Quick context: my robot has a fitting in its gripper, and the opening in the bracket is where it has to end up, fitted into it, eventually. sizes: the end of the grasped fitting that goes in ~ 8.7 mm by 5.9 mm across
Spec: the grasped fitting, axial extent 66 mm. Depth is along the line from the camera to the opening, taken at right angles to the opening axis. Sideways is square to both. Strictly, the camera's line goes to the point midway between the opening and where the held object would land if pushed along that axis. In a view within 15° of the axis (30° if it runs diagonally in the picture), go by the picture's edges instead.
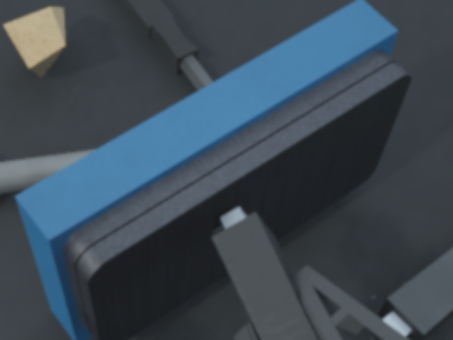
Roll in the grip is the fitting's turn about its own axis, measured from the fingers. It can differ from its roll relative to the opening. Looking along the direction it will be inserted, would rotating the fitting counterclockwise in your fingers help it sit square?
Yes

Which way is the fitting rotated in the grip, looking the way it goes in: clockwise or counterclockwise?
clockwise

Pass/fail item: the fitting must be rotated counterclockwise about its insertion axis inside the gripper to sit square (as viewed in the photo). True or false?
True

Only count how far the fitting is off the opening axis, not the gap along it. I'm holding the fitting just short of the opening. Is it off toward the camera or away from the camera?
It's off toward the camera.

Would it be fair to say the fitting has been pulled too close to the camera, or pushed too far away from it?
pulled

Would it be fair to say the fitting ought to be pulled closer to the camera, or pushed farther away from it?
pushed

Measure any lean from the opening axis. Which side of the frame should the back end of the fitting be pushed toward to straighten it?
Right

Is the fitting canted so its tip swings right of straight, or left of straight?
Right

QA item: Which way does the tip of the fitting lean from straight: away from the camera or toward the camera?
The tip leans 10° away from the camera.

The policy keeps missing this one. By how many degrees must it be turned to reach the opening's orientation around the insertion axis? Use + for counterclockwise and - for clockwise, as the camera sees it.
-24°
